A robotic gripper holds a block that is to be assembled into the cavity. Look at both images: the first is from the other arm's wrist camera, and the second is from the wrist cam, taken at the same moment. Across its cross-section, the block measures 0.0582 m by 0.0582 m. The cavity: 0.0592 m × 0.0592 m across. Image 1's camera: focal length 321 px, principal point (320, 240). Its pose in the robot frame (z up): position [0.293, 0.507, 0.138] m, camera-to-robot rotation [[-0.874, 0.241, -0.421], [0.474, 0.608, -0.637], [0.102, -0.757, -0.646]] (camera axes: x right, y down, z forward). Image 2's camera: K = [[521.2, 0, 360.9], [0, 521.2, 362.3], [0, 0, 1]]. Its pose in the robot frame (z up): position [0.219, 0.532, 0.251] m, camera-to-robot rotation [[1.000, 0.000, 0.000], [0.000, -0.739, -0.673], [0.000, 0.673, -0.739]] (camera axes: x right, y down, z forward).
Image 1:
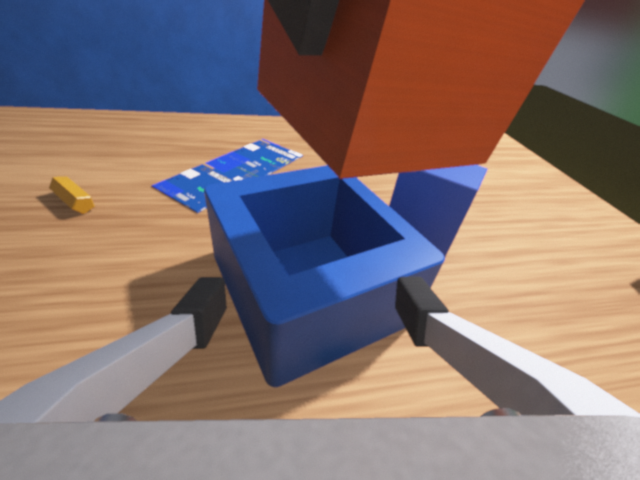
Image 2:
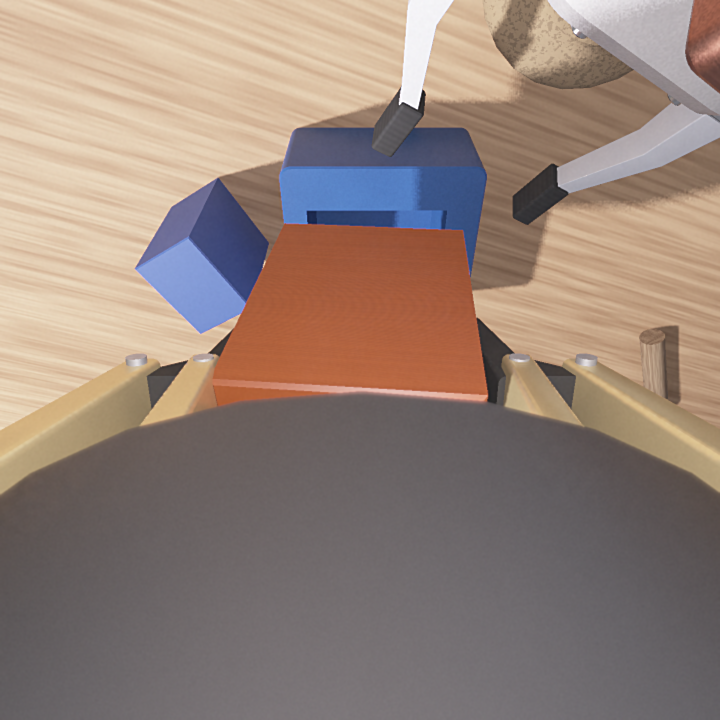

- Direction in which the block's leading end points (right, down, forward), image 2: [0.09, -0.62, 0.78]
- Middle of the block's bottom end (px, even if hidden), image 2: (371, 301)

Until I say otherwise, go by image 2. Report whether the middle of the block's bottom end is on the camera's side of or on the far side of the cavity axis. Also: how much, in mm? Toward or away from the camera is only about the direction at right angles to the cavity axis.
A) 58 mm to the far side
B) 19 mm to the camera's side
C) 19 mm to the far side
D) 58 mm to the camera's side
B

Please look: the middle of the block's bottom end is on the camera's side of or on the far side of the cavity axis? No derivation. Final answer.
Camera's side
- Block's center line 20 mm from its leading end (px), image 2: (367, 333)
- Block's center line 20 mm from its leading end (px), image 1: (386, 64)

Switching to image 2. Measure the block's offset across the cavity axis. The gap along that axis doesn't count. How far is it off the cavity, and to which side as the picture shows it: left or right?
2 mm to the left

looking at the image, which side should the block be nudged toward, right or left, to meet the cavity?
right
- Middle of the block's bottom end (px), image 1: (367, 127)

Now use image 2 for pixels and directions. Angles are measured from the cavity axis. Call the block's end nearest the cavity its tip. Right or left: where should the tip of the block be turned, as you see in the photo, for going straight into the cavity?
left
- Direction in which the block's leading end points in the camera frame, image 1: [-0.21, 0.74, 0.64]
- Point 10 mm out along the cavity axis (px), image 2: (375, 283)
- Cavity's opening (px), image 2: (375, 270)
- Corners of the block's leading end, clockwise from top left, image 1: (260, 93), (382, 98), (480, 164), (340, 179)

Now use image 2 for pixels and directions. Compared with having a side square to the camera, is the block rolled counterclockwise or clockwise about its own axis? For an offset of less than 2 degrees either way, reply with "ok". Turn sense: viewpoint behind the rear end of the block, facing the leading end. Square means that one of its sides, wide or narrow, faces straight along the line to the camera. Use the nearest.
Counterclockwise
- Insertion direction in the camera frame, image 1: [-0.10, 0.76, 0.65]
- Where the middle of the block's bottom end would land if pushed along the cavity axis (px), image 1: (344, 239)
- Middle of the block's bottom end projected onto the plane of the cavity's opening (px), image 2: (369, 233)
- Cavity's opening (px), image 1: (319, 216)

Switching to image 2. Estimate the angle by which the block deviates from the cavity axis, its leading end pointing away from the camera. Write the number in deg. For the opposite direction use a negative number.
+3.7

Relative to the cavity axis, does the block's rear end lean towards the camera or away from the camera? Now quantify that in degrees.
3.7 degrees towards
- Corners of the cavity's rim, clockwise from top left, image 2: (306, 210), (447, 210), (434, 321), (314, 321)
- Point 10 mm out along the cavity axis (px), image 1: (321, 198)
